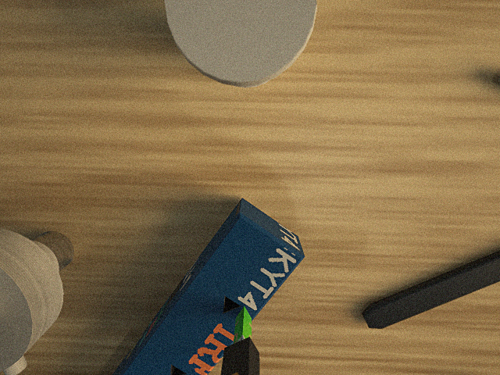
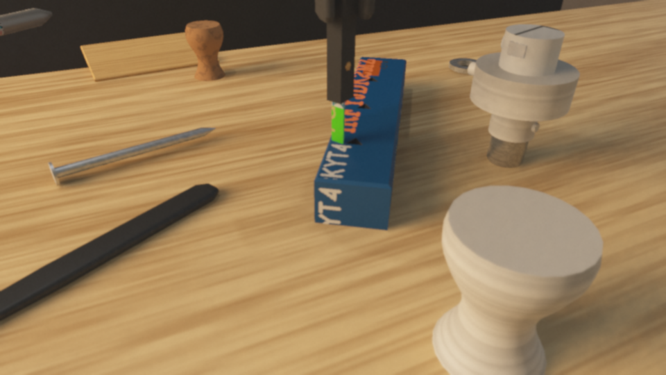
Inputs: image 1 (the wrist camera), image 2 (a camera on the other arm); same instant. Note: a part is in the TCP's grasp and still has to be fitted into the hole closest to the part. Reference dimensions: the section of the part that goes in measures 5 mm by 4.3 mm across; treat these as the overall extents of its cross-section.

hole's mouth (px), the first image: [229, 305]
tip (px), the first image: [243, 313]
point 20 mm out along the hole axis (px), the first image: [223, 351]
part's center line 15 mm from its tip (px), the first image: [242, 347]
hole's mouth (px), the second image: [354, 142]
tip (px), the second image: [339, 140]
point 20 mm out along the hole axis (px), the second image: [356, 88]
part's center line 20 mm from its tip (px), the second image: [340, 87]
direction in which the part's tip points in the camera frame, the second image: [-0.01, 0.83, 0.55]
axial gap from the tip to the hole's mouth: 0 mm
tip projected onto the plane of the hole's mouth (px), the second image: [339, 141]
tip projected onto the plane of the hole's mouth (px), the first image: [243, 313]
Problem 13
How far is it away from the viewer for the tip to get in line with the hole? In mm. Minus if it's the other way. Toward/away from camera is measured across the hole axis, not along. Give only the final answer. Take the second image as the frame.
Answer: 0
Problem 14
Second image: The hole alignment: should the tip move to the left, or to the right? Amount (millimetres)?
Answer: 5 mm right
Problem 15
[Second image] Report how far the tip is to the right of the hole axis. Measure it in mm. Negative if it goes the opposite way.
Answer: -5
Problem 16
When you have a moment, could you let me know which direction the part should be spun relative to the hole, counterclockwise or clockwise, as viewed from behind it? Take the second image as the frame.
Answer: Counterclockwise
